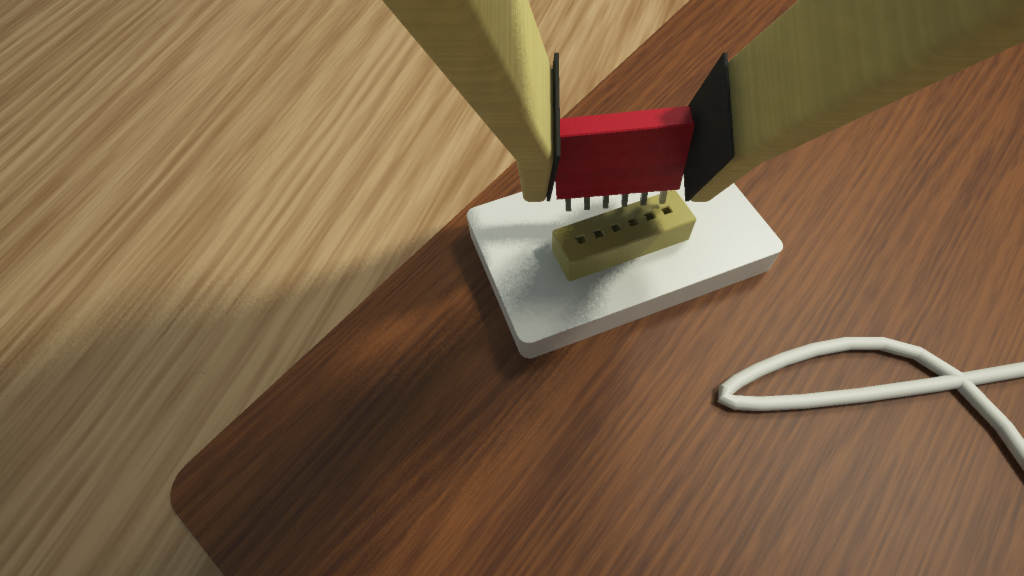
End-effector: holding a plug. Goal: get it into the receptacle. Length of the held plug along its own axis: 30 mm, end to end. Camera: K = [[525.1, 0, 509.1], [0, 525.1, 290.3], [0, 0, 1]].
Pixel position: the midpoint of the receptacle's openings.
(624, 224)

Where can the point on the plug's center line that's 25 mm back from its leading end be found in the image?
(619, 137)

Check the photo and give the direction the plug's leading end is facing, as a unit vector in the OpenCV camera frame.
[0.13, 0.50, 0.86]

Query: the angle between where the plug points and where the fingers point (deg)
22°

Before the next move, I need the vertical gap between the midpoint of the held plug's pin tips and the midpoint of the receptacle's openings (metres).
0.0010 m

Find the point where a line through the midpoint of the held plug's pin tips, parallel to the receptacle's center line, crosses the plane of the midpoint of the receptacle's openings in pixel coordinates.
(614, 207)

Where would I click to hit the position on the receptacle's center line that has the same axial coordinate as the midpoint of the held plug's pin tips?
(624, 222)

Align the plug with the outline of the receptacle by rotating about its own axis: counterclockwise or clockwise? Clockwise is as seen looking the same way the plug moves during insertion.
Counterclockwise

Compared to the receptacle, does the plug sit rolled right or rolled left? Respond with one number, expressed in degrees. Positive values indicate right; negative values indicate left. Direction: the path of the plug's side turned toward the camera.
-20

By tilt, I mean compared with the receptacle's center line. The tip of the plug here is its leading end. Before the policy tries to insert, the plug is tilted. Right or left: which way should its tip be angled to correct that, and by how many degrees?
Left, 3 degrees

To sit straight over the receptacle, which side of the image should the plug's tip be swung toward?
Left

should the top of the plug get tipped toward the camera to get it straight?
no

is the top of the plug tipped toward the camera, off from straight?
yes

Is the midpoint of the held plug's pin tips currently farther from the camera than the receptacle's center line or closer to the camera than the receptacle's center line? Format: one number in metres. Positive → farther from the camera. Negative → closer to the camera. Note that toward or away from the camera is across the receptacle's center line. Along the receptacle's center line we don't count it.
0.0052

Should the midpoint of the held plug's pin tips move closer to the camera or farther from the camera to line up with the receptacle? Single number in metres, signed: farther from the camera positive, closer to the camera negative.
-0.0052
